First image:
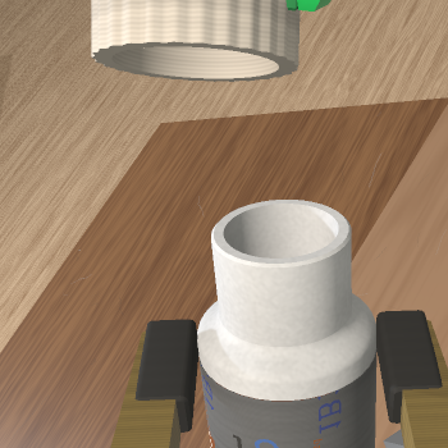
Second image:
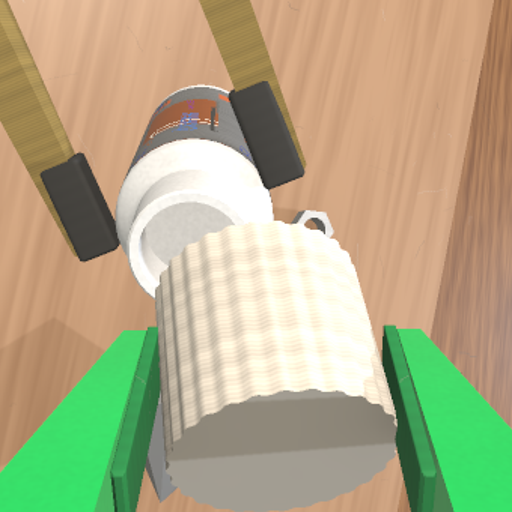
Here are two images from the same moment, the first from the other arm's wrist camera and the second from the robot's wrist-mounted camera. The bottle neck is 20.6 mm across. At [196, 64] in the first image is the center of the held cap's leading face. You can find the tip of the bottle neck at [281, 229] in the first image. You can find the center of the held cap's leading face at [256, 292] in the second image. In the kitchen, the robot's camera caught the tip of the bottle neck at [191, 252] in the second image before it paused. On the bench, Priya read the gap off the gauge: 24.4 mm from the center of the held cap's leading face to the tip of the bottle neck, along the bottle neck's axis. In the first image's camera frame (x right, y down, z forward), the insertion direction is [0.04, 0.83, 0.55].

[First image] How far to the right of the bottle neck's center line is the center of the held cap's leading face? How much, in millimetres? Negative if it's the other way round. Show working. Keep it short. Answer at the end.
Leading end at [196, 64], bottle neck at [281, 229]
Gap along the axis ≈ 24.4 mm
Pushed straight on, it lands at [214, 229]
Its miss has a component of 66.5 px to the left
Scale that way ≈ 6.85 px/mm
Offset = 66.5 / 6.85 = 9.7 mm
Answer: -9.7

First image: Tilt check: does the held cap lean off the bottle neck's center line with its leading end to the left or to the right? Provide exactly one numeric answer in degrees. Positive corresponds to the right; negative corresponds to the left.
-6

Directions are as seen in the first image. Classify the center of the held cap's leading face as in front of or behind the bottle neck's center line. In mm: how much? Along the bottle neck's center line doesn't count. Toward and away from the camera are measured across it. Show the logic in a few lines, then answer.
The first image: leading end at [196, 64], bottle neck at [281, 229]
The second image: leading end at [256, 292], bottle neck at [191, 252]
Let g be the gap along the axis, d the offset away from the first image's camera, and s the offset to the right in the first image
s ≈ -9.7 mm
In the first image it looks 22.0 mm out along the axis: 0.88 g + 0.47 d + 0.02 s = 22.0
In the second image it looks 4.4 mm out along the axis: 0.33 g + 0.8 d + 0.5 s = 4.4
Solving: g = 24.4 mm, d = 1.5 mm
Answer: Behind, 1.5 mm

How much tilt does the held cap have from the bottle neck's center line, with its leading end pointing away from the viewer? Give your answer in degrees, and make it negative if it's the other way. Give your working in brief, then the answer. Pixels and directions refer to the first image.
If it were straight, the held cap would be seen about 74° from end-on
It's seen about 100° from end-on
Its rear end leans 100 - 74 = 26° away from the viewer, so its leading end points toward the viewer
Answer: -26
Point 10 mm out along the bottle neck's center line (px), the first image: [277, 165]
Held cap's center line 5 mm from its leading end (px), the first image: [197, 24]
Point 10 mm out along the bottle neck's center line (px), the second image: [188, 274]
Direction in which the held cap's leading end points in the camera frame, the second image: [-0.12, -0.73, 0.67]
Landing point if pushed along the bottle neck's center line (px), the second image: [250, 235]

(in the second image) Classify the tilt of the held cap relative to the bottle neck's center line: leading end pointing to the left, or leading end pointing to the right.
Left

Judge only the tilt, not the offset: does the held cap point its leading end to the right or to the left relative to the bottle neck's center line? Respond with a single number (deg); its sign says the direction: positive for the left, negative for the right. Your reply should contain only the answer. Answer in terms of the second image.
6
